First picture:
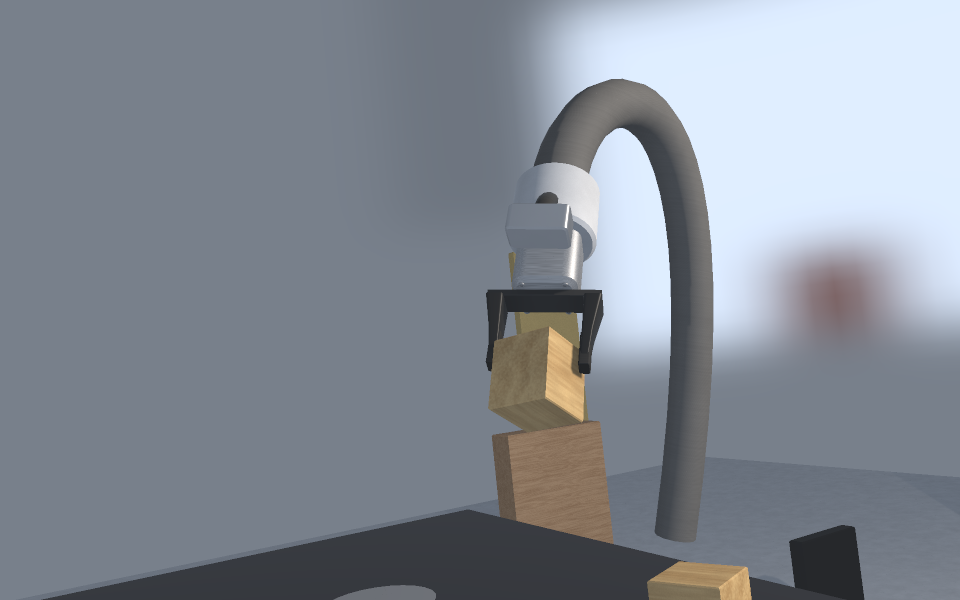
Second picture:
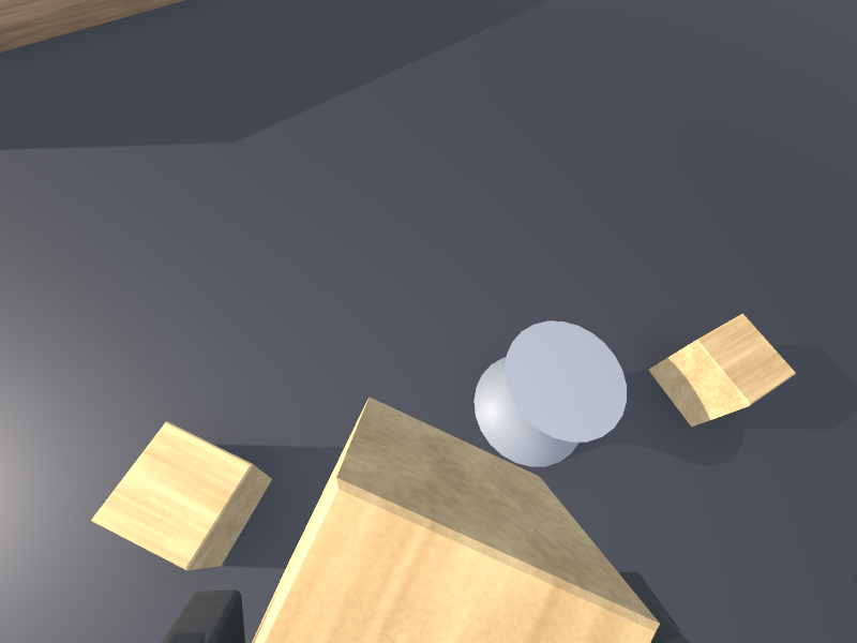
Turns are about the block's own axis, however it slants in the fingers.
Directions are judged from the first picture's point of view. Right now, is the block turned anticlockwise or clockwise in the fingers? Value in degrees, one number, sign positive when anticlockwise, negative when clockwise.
+27

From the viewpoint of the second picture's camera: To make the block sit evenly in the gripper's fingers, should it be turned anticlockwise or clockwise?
anticlockwise

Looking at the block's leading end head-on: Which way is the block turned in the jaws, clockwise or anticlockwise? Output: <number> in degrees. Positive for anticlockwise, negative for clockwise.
+27

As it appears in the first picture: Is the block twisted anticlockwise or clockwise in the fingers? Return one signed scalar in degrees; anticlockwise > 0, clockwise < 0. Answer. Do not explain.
+27

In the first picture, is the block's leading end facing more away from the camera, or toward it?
toward
